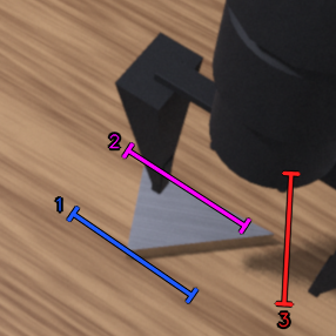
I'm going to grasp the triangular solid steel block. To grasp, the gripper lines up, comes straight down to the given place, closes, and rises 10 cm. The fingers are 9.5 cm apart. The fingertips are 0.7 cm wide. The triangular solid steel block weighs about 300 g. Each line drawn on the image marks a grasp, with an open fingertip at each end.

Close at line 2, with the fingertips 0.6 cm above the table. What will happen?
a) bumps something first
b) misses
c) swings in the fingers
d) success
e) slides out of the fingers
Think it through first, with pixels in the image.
Open fingertips: (128, 150) and (245, 225)
Way in: a finger hits the triangular solid steel block at (243, 227).
Answer: a
